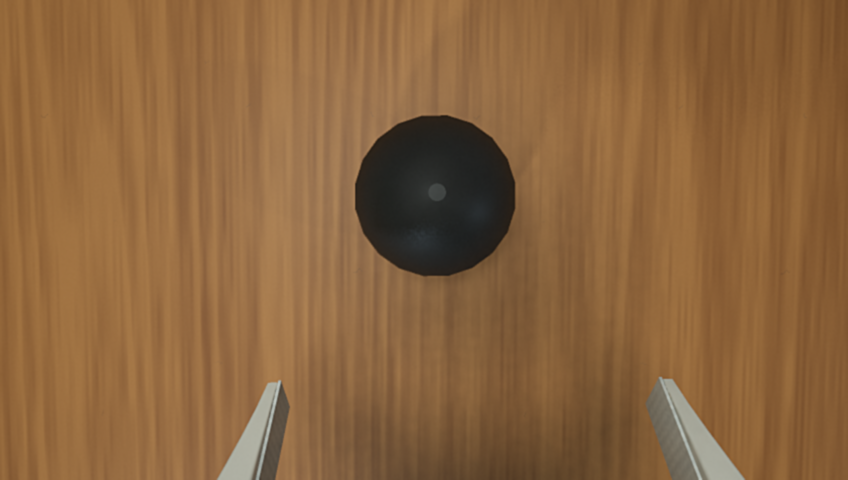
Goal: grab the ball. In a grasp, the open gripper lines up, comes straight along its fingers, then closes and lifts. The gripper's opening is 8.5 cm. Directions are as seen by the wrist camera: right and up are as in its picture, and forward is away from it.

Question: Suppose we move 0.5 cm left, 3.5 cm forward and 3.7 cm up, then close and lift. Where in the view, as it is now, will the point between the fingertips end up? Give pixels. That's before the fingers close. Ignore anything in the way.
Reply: (441, 235)

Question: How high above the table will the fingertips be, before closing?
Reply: 4.3 cm

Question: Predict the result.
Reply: It slips out of the fingers as they lift.

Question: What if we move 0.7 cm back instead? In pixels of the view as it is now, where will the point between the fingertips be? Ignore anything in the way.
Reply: (471, 401)

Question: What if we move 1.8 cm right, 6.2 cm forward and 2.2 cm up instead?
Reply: (504, 277)
